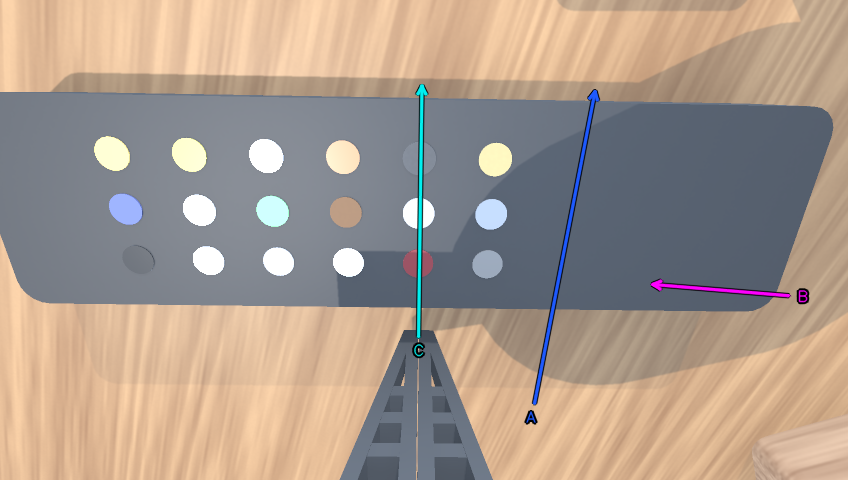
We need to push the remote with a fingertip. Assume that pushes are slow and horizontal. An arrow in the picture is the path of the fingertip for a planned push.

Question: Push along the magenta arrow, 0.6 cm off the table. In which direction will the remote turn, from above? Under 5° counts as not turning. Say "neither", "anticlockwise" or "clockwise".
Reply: neither
